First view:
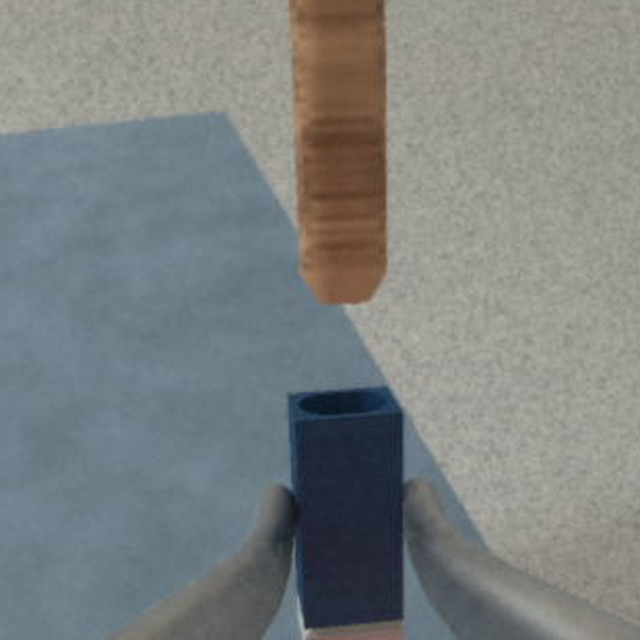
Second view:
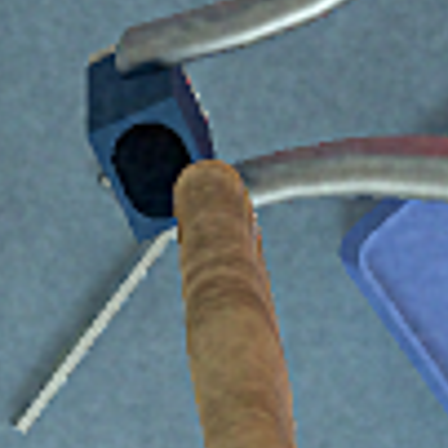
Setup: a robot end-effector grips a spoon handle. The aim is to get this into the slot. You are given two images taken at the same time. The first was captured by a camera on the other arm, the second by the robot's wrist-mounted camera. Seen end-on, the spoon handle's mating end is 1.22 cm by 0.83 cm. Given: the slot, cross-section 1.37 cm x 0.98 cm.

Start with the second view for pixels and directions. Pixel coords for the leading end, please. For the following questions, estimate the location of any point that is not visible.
[214, 196]

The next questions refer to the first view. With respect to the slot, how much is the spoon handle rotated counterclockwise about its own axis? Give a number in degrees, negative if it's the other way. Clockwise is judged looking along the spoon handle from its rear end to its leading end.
-2

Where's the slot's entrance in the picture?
[343, 402]

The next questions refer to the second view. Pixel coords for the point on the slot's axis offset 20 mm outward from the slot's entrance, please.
[160, 221]

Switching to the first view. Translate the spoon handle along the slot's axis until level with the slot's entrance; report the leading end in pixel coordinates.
[347, 419]

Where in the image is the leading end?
[344, 300]

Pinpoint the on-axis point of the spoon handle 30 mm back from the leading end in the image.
[338, 71]

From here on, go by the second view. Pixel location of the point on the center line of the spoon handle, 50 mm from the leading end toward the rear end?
[237, 362]

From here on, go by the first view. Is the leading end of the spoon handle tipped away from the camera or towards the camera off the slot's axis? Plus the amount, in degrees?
towards, 1°

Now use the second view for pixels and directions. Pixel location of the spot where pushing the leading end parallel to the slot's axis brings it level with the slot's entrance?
[206, 152]

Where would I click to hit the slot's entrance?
[155, 171]

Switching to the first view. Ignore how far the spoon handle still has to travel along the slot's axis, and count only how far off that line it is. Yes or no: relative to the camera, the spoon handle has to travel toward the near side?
No

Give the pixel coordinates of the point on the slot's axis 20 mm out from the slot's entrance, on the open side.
[339, 274]

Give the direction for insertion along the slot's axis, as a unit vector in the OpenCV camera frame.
[0.04, 0.94, 0.34]
